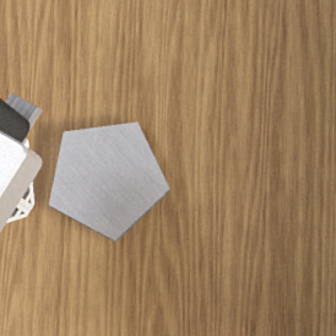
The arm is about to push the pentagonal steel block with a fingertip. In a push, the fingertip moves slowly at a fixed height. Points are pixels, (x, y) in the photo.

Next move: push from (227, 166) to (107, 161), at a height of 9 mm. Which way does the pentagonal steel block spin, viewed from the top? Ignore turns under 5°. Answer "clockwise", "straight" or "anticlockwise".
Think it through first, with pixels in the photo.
In the photo, it goes mostly left.
The center of mass is at (107, 178).
The push's line passes above the center of mass.
Pushing left, above the center of mass, turns it counterclockwise.
Answer: anticlockwise
